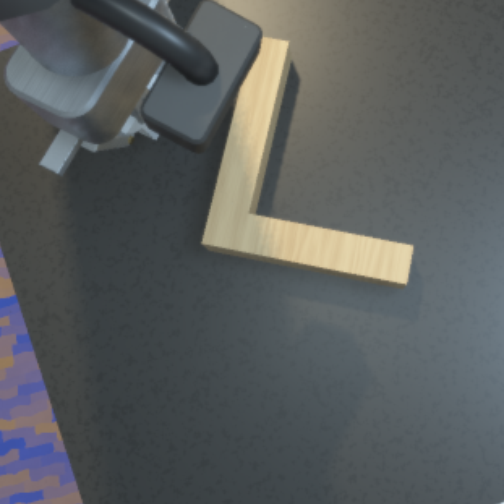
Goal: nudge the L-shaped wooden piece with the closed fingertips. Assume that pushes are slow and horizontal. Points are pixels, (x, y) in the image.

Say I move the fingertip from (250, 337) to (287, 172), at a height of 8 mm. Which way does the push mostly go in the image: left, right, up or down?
up

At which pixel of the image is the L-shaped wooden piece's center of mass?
(281, 189)

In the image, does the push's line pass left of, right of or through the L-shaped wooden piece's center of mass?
Through it

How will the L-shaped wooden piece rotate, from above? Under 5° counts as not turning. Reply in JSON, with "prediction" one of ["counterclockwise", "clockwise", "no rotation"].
{"prediction": "no rotation"}
